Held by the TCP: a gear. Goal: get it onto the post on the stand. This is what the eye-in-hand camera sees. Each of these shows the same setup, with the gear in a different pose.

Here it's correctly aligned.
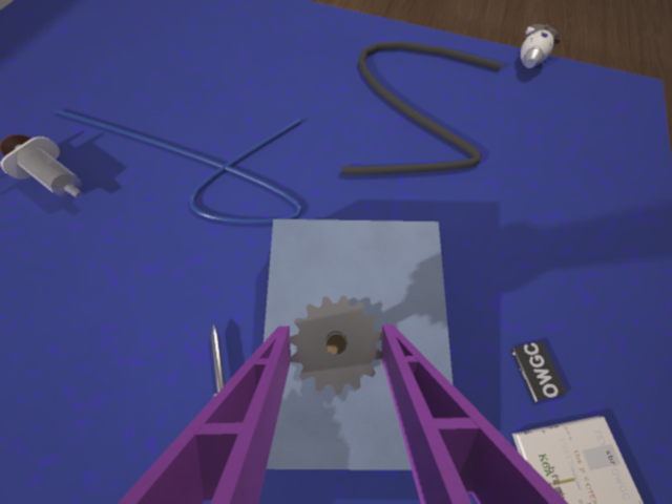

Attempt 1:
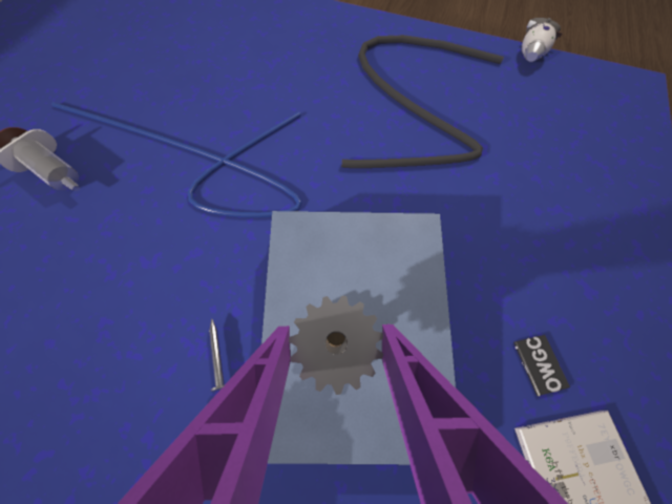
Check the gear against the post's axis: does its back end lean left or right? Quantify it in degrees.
0 degrees
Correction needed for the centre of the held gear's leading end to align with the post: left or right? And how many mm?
0.1 mm left
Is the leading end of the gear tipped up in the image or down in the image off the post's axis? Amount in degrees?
0 degrees
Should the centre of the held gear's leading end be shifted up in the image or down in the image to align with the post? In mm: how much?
3.6 mm up
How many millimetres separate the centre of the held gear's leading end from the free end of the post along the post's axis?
Unclear from nearly end-on: about 0 to 11 mm. A side view would settle it.
